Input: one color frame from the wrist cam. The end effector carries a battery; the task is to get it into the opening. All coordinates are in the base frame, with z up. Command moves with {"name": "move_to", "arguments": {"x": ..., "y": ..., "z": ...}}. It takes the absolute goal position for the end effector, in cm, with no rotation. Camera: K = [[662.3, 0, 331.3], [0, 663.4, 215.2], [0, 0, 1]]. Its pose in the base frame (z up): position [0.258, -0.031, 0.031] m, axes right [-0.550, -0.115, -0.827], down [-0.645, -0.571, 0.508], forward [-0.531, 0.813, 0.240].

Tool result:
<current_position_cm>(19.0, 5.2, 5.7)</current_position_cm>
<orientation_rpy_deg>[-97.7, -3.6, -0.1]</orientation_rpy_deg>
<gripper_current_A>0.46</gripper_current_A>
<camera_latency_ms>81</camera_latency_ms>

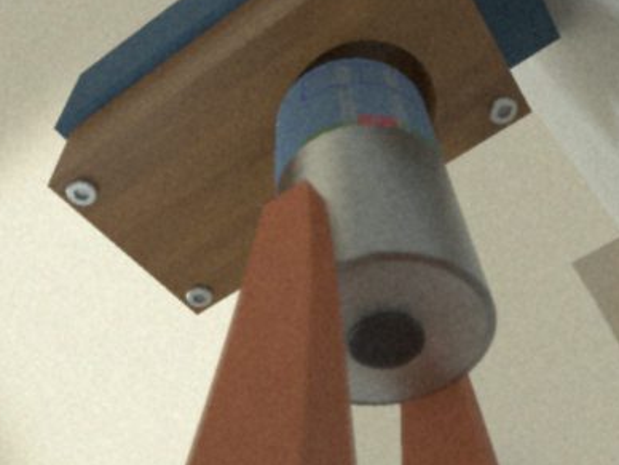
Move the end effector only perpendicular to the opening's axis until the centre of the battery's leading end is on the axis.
{"name": "move_to", "arguments": {"x": 19.0, "y": 5.2, "z": 5.4}}

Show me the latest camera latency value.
81 ms
